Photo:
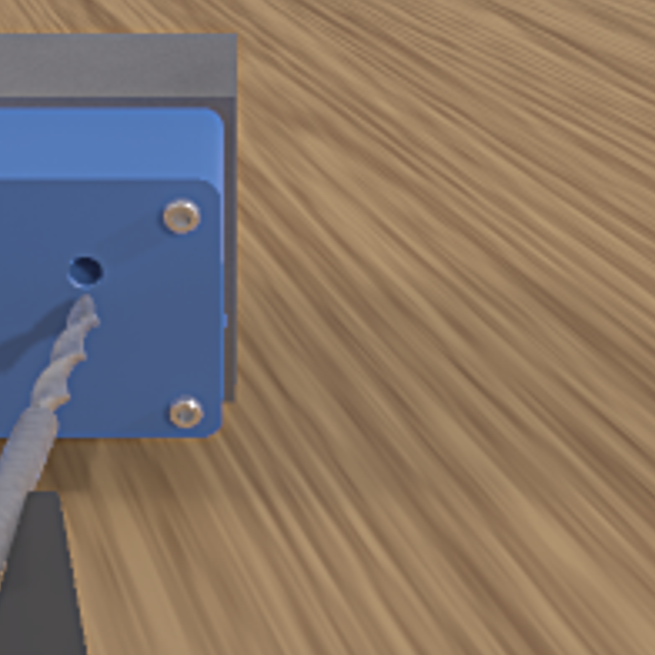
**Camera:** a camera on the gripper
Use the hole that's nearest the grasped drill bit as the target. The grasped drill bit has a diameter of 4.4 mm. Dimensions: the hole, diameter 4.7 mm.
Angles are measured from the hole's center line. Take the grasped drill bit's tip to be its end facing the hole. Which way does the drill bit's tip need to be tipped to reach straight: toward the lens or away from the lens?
Toward the lens, by 15°.
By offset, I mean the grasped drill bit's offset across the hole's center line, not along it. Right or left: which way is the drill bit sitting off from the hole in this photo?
right
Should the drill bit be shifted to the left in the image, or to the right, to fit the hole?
It should be shifted to the left.
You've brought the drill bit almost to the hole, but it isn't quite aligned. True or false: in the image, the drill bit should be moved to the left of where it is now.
True
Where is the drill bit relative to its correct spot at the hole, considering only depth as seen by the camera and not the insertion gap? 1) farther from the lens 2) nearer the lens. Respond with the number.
1
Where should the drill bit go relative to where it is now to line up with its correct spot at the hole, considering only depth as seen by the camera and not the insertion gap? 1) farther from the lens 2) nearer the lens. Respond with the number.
2
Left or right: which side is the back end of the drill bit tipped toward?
Left
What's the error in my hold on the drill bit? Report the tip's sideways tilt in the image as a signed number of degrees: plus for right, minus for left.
4°
